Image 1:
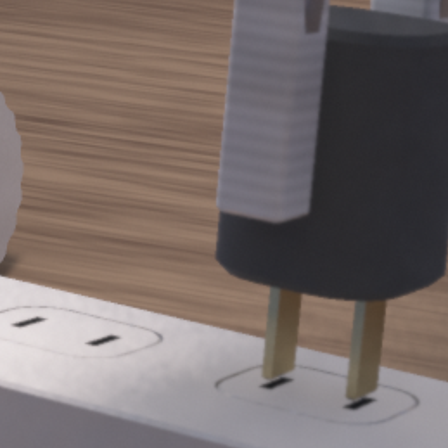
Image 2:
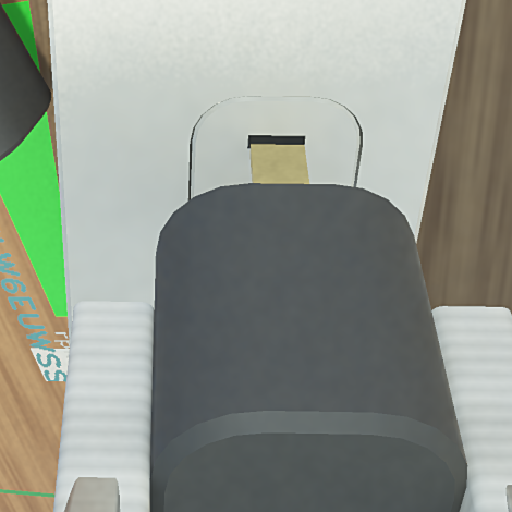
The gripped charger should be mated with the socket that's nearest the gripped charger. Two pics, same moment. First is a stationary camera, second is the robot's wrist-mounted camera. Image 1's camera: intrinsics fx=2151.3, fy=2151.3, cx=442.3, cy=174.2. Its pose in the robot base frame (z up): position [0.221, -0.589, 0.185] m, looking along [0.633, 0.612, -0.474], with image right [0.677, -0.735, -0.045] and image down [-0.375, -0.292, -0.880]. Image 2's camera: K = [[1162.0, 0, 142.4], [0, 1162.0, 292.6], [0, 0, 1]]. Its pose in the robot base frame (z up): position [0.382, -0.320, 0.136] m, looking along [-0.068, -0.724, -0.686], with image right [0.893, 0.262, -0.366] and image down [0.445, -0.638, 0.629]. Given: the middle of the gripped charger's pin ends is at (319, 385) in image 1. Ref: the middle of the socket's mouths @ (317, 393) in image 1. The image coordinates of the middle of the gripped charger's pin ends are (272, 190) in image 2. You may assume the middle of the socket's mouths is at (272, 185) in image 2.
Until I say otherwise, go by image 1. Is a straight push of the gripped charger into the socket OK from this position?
Yes. It's lined up and straight, so slide it straight in.

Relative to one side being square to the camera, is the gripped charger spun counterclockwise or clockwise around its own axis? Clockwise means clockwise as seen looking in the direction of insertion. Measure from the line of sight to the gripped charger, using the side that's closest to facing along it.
clockwise

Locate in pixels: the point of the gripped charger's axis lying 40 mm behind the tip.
(349, 89)

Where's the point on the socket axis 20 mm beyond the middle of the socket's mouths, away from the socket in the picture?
(332, 247)

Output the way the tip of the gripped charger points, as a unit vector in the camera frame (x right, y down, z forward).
[-0.11, 0.98, 0.18]

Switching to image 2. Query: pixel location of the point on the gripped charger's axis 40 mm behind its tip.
(297, 444)

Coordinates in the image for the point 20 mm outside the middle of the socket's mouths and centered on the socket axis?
(283, 295)

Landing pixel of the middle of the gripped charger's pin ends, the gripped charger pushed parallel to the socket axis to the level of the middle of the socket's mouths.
(272, 185)

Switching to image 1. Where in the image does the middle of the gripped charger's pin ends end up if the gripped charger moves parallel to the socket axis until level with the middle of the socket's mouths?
(318, 393)
